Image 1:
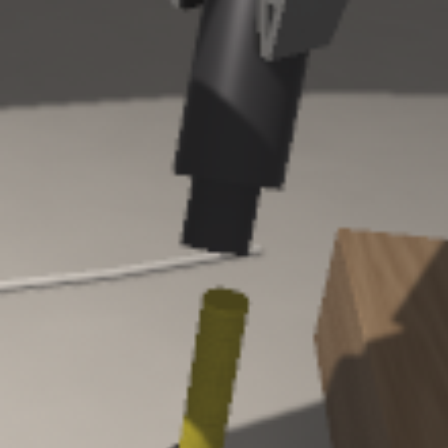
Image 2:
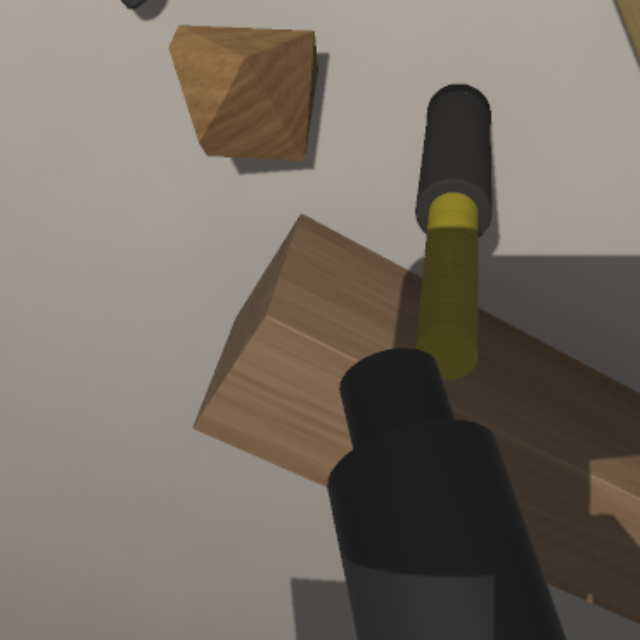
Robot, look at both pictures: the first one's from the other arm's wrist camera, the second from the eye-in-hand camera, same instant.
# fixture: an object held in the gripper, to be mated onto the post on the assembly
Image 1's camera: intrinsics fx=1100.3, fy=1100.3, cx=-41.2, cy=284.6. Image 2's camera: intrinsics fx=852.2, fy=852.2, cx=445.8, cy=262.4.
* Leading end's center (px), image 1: (213, 250)
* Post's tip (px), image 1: (225, 299)
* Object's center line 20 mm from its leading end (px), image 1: (229, 164)
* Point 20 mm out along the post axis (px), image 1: (238, 227)
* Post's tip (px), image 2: (446, 356)
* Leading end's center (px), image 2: (388, 377)
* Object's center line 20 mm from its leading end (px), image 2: (420, 493)
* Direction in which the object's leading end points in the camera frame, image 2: [-0.27, -0.73, 0.63]
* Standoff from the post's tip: 19.8 mm
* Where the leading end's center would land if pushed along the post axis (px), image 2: (399, 302)
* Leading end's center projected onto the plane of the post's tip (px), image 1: (202, 323)
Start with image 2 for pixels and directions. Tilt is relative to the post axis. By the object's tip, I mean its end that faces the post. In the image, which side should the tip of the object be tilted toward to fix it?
Right
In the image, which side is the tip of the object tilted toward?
Left
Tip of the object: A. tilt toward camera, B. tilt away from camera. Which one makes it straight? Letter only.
B
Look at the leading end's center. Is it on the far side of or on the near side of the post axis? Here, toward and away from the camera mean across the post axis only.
Near side
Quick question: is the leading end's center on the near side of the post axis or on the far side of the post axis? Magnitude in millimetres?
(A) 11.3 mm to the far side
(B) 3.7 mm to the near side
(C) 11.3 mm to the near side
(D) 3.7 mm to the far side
C
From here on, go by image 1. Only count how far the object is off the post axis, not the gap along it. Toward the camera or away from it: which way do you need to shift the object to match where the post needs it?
Away
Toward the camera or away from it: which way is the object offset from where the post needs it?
Toward
